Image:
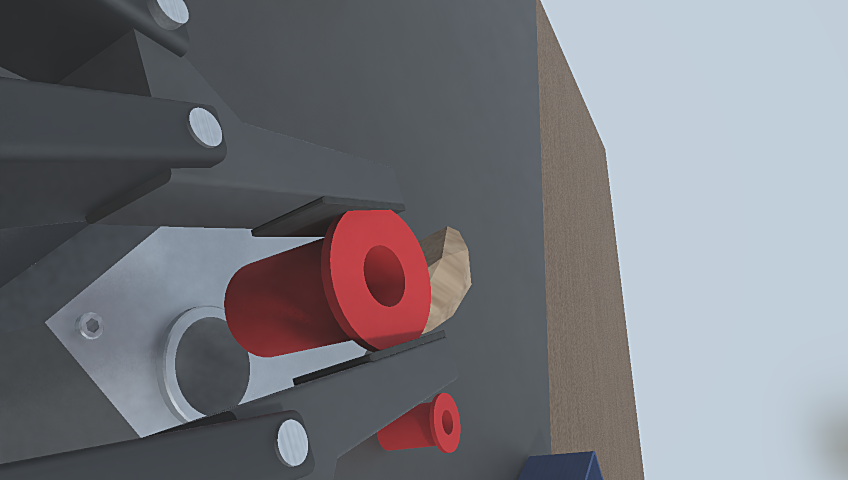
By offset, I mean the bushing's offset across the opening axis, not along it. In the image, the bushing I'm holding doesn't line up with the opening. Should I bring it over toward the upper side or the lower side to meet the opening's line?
lower
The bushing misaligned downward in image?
No
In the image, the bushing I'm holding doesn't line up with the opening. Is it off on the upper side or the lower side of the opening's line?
upper
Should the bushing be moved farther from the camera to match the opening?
Yes
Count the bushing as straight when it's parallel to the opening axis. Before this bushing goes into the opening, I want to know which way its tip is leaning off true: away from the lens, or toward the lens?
Away from the lens
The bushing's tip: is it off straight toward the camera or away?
Away, by 9°.
